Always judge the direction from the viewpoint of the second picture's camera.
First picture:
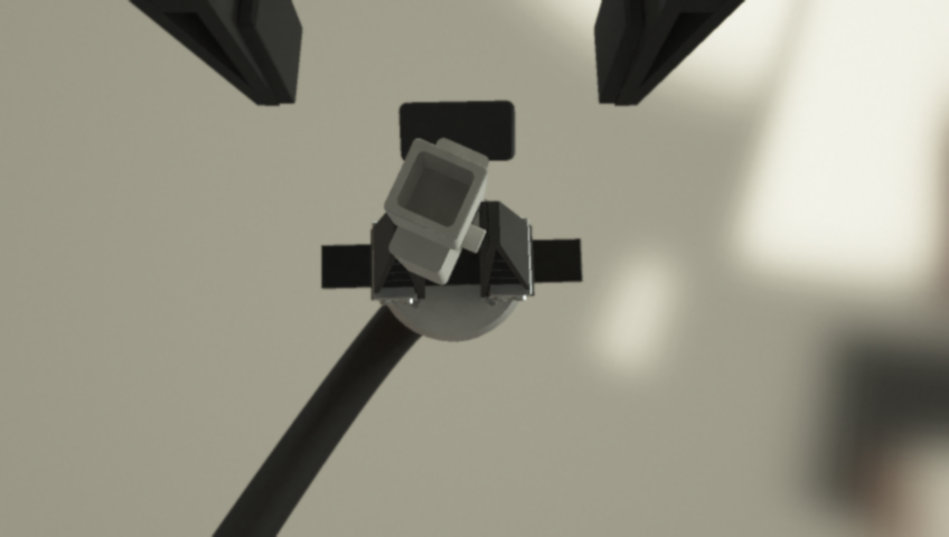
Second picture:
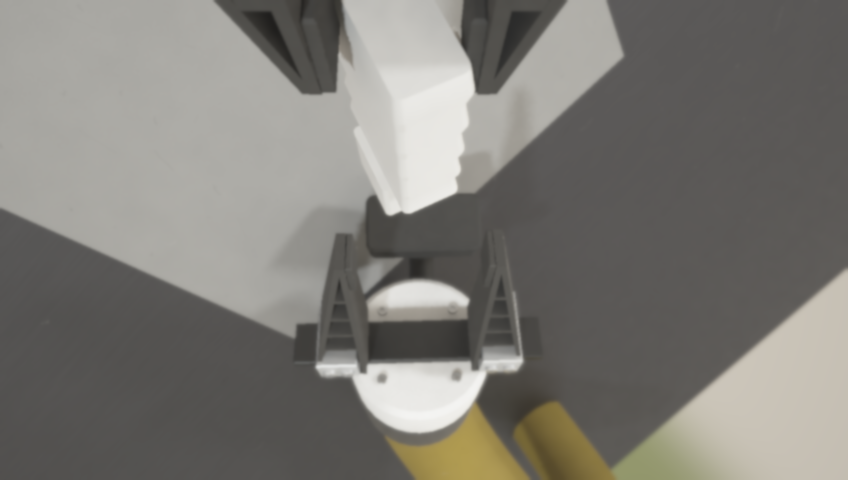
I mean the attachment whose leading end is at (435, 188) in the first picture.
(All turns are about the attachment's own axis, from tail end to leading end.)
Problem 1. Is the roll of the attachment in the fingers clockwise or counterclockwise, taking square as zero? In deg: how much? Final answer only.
25.6° counterclockwise

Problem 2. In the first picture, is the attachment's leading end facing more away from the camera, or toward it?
Toward

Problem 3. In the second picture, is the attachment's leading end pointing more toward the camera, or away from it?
Away
